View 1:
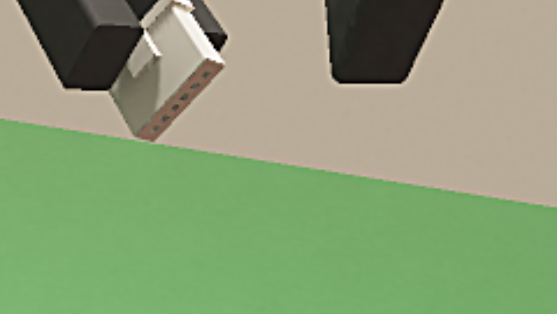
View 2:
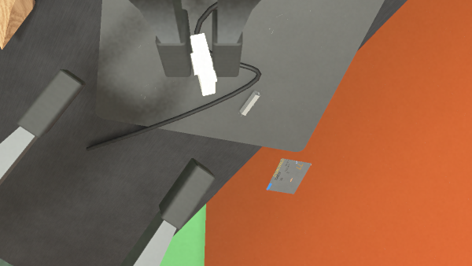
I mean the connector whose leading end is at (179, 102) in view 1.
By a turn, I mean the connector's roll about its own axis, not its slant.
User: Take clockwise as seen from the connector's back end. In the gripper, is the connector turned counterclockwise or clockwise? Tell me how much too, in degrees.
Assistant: counterclockwise, 14°

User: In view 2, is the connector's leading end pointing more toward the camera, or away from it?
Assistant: away
